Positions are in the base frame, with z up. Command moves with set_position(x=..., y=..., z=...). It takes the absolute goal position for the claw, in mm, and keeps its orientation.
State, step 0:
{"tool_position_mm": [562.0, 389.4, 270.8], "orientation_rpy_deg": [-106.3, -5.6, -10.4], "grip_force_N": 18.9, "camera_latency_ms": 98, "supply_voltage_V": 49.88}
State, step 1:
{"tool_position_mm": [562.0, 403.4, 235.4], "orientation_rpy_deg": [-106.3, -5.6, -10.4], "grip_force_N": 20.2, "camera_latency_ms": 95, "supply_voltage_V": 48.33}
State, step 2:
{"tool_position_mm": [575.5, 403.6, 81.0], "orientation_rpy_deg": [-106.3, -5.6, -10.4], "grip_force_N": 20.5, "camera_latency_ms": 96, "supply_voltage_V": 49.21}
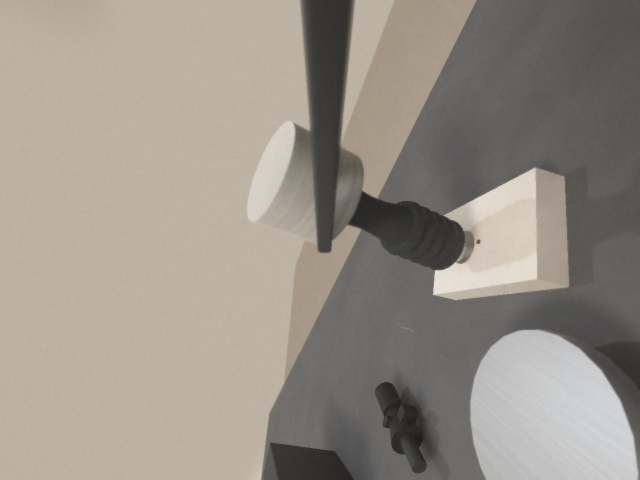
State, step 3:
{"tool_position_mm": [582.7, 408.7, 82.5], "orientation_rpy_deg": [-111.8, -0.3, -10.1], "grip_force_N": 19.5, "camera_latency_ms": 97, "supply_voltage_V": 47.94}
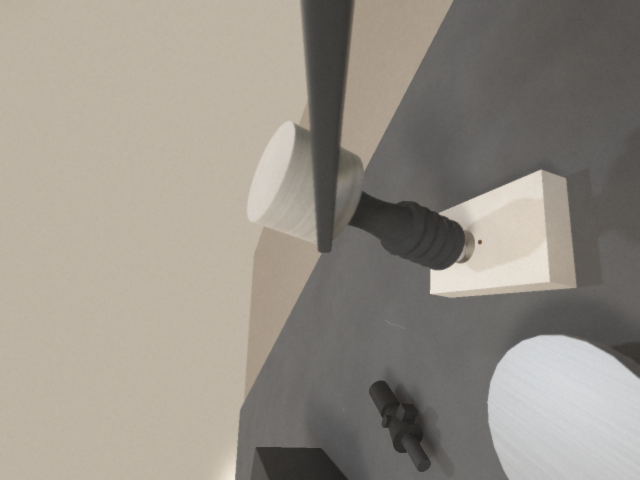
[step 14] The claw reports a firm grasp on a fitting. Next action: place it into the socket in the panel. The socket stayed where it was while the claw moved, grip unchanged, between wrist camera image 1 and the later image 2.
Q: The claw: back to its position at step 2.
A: set_position(x=575.5, y=403.6, z=81.0)
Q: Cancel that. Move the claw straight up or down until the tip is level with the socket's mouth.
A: set_position(x=582.7, y=408.7, z=79.1)
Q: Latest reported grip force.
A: 19.5 N
